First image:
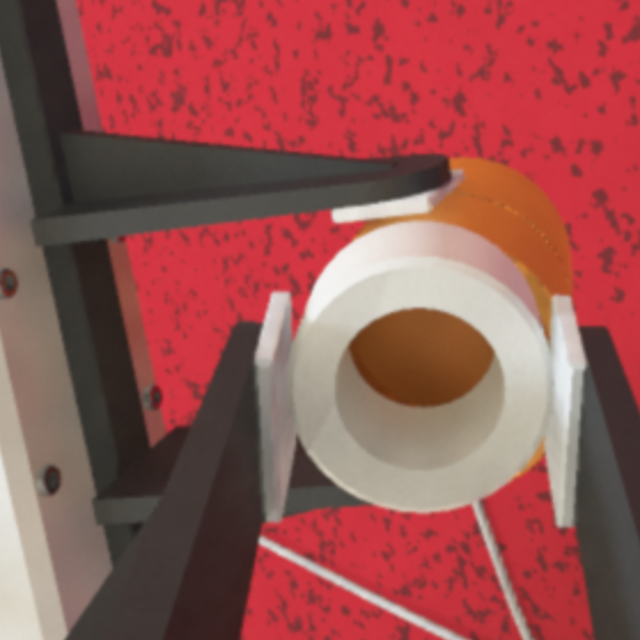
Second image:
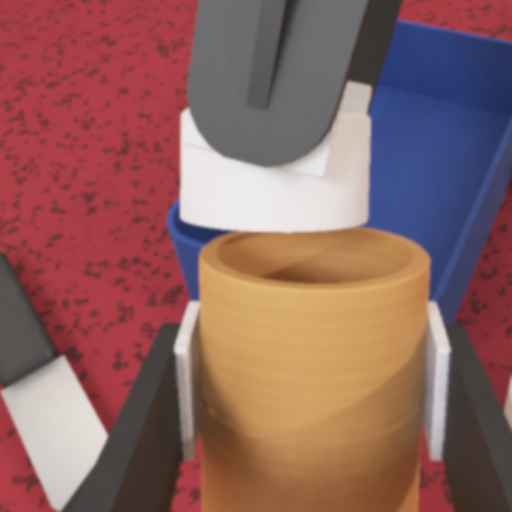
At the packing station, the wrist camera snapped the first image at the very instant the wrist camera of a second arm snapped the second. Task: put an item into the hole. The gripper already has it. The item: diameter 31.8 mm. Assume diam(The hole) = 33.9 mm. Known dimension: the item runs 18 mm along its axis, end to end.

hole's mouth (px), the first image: (434, 368)
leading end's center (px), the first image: (422, 336)
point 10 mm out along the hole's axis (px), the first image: (425, 398)
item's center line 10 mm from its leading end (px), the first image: (420, 364)
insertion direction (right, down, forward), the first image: [0.14, -0.16, 0.98]
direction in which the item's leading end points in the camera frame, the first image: [0.03, -0.15, 0.99]
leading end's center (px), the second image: (274, 216)
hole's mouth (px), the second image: (314, 251)
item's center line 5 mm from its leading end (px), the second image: (275, 187)
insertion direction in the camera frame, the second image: [-0.02, 0.98, 0.18]
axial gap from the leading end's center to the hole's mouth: 6 mm
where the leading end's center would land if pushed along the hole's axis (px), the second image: (274, 250)
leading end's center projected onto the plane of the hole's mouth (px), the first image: (427, 321)
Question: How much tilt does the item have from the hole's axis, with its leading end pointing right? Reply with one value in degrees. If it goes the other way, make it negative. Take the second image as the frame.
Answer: 0
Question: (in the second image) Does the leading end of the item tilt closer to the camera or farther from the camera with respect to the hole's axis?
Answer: closer
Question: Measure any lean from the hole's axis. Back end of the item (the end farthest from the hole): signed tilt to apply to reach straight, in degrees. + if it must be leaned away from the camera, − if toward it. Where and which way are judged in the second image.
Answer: -6°
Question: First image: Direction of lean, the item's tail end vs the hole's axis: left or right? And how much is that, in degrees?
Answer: 6° right
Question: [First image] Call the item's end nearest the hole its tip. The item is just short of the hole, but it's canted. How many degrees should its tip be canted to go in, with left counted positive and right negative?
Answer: -6°
